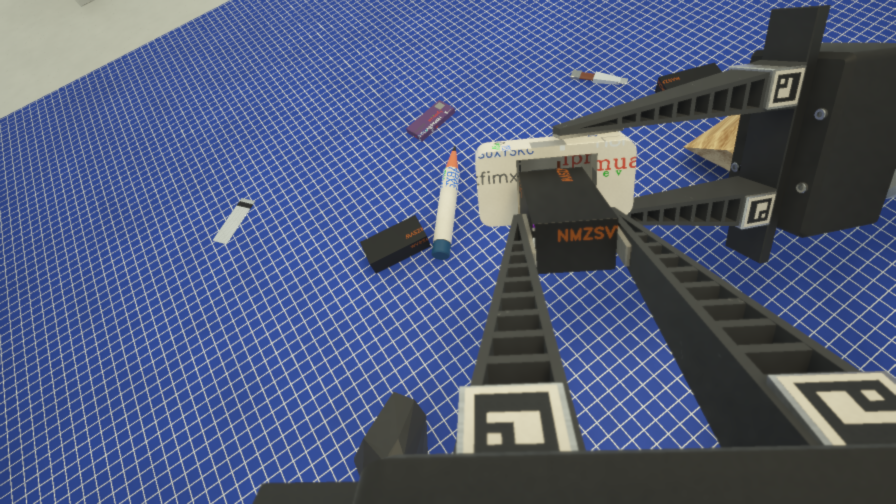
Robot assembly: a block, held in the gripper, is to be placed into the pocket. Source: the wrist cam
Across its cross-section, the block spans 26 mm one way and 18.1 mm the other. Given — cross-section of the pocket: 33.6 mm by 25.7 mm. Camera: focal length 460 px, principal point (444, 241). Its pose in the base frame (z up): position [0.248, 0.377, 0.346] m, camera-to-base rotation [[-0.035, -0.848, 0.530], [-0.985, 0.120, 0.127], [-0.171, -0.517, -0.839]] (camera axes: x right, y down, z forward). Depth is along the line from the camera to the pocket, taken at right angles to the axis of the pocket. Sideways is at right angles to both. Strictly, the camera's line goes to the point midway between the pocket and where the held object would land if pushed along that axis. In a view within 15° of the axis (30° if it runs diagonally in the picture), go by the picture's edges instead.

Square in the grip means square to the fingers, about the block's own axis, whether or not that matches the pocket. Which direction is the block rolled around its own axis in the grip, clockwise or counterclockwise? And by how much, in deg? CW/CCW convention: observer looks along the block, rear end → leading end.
0.0°

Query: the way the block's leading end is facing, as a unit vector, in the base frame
[0.84, 0.00, -0.54]

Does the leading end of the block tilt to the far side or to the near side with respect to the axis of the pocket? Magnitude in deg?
0.0°

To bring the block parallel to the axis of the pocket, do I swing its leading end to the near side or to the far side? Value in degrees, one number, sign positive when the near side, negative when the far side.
0.0

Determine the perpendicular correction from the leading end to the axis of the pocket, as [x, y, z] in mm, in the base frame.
[0.1, -3.2, 0.1]

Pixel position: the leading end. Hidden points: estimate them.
(550, 189)

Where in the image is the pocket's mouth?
(556, 185)

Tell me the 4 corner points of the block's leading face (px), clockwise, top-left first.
(518, 172), (582, 166), (581, 207), (520, 212)

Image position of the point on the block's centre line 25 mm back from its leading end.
(559, 212)

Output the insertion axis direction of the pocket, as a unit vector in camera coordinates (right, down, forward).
[0.06, -0.43, 0.90]

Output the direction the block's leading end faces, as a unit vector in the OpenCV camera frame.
[0.06, -0.43, 0.90]

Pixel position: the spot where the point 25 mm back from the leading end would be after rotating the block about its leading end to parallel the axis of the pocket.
(559, 212)

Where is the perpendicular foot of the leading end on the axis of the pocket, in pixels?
(557, 188)

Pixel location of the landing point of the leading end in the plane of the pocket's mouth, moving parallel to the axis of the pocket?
(549, 187)
